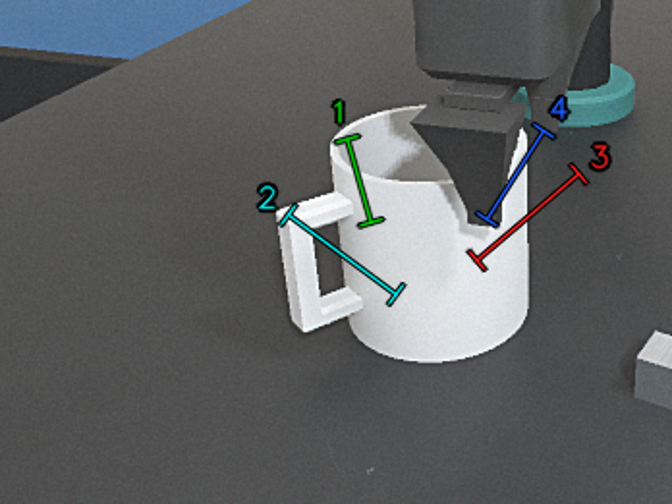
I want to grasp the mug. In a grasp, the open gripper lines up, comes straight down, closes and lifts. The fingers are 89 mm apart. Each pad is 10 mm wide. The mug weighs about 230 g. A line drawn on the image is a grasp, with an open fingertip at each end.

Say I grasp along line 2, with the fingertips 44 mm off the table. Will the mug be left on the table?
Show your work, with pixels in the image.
Open fingertips: [288, 214] and [396, 294]
Way in: clear.
The fingers overlap it by 42 mm from their tips.
Width at the pads: 11 mm
Once gripped, the pads press on it head-on.
Weight: about 230 g
Center of mass: [424, 244], 36 mm horizontally from the middle of where it's gripped
The pads can hold that.
Answer: No.
